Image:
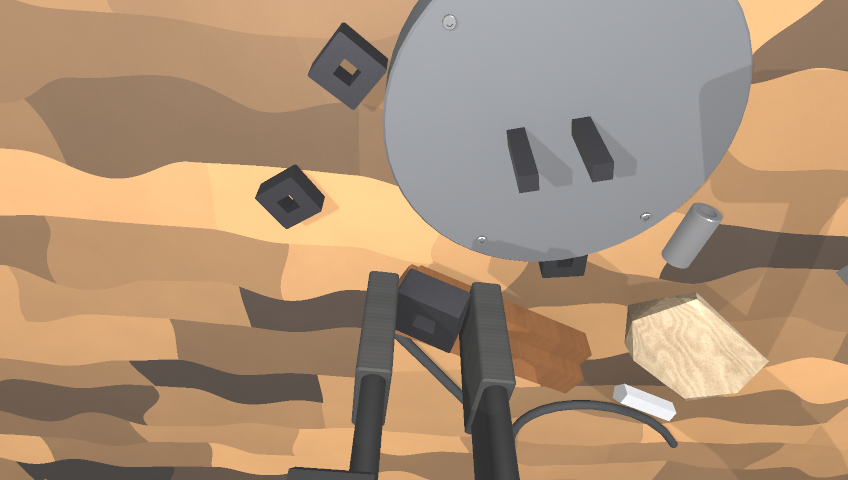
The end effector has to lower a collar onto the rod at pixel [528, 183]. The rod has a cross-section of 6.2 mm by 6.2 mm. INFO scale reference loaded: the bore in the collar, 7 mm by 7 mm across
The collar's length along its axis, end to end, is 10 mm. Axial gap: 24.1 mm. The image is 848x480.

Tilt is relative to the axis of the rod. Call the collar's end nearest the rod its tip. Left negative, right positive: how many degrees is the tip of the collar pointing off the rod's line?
24°
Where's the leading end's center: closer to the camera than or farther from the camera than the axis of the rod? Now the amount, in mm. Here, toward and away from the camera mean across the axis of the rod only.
20.6 mm farther
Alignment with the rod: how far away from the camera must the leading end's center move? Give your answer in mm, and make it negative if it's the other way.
-20.6
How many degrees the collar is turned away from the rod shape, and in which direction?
18° clockwise
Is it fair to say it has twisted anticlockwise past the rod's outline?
No
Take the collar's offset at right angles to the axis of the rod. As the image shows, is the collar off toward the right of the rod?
No
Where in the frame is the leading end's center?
[436, 299]
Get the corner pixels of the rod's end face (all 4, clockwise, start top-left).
[518, 176], [538, 173], [539, 190], [519, 193]
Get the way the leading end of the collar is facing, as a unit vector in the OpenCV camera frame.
[0.40, -0.67, 0.63]
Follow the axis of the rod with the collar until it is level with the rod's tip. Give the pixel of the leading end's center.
[435, 247]
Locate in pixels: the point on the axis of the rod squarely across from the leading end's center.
[542, 233]
